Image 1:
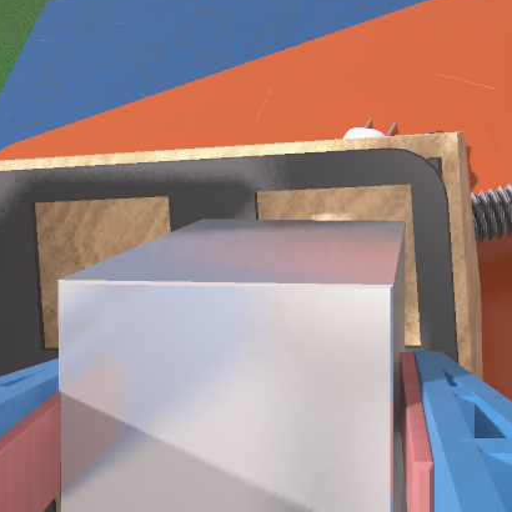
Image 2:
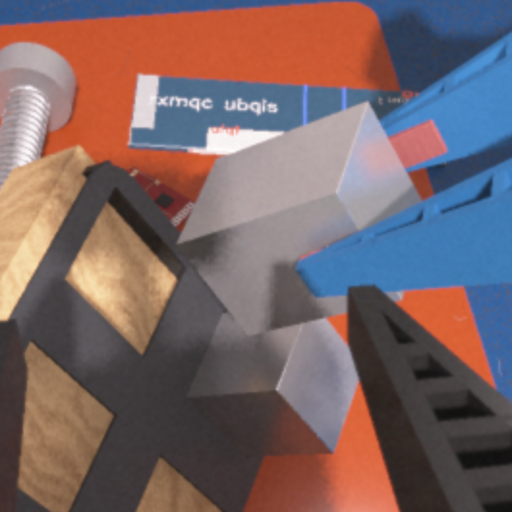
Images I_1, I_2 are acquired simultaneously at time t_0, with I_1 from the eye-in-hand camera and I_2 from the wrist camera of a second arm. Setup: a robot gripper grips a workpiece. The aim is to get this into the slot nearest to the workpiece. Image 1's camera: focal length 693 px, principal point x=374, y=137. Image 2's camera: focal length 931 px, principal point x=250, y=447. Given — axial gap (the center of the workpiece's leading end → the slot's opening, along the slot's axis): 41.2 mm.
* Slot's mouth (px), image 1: x=336, y=268
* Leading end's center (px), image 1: x=303, y=321
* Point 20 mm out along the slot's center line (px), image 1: x=314, y=287
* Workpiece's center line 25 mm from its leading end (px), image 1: x=275, y=367
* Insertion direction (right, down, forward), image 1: [0.18, -0.02, 0.98]
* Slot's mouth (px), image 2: x=130, y=272
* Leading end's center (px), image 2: x=231, y=247
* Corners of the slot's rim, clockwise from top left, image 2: x=115, y=185, x=186, y=267, x=144, y=357, x=64, y=278
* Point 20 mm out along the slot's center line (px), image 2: x=173, y=263
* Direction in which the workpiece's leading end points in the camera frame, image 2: [-0.81, 0.12, 0.58]
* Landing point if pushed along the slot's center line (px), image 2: x=137, y=268
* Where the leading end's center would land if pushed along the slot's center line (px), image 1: x=350, y=274
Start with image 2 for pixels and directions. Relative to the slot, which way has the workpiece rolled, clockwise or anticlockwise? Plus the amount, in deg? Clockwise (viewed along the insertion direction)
Clockwise, 4°
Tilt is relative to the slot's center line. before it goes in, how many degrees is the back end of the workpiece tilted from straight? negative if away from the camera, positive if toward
-5°
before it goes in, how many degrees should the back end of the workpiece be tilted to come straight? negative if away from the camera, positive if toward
+5°
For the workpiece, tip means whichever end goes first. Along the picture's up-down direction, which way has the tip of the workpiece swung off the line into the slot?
Downward
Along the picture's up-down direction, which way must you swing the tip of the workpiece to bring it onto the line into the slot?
Upward
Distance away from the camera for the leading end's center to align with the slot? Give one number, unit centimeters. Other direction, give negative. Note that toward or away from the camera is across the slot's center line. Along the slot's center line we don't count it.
-0.4
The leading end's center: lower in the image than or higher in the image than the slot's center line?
Higher
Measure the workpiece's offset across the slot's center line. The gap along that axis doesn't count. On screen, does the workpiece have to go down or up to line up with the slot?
Down
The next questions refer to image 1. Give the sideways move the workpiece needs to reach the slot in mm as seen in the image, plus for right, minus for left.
-4 mm
